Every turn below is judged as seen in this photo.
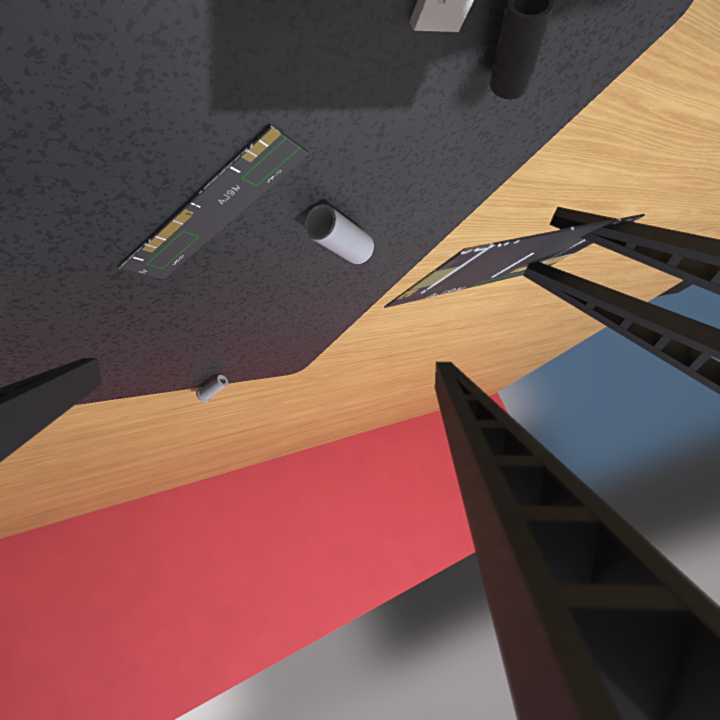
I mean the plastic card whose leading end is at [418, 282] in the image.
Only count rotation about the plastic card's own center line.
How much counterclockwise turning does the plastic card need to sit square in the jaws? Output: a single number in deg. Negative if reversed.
30
